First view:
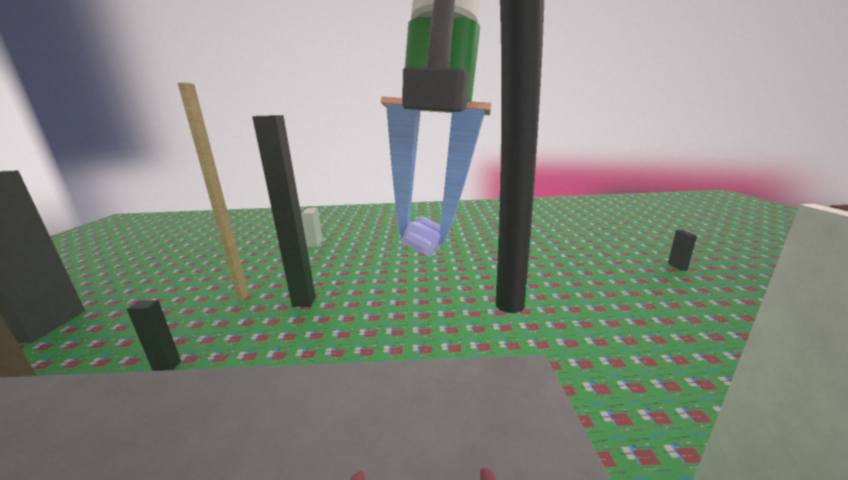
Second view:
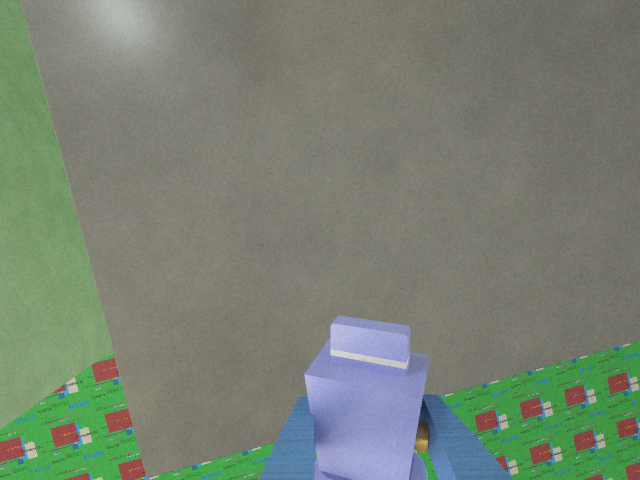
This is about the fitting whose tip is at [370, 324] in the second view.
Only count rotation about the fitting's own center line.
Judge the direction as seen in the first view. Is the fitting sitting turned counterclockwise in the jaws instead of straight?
No

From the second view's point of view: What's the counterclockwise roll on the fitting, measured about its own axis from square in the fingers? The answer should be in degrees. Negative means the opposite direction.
-20

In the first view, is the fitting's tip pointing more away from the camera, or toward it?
Toward
